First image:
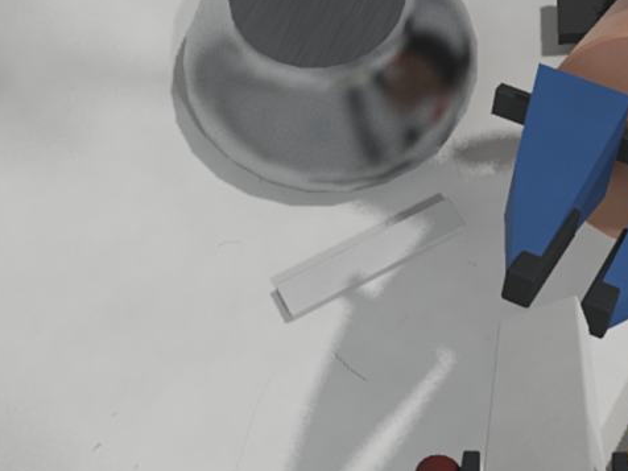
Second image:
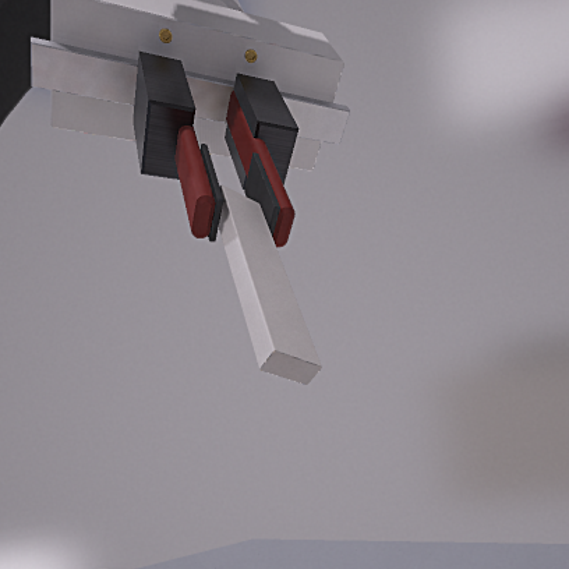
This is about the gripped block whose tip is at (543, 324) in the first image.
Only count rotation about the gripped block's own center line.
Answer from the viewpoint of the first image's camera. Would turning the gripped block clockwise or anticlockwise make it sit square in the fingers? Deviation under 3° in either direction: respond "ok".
clockwise
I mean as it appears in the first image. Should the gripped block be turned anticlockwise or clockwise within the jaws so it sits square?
clockwise
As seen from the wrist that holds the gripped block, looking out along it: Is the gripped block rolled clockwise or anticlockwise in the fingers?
anticlockwise
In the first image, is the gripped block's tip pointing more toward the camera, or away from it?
away
